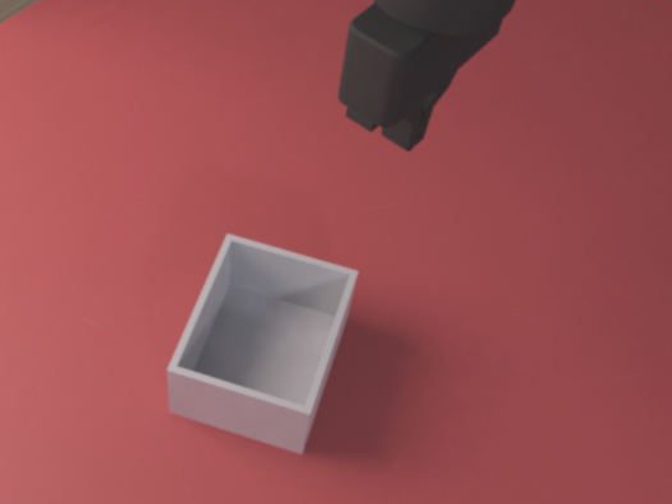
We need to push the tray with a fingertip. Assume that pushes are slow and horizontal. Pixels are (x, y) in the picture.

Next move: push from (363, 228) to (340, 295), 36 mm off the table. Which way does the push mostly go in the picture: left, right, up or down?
down

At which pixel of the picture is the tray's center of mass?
(263, 346)

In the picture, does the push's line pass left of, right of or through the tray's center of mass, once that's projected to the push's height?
Right of it

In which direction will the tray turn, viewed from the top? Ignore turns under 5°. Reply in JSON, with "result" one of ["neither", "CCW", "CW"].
{"result": "CW"}
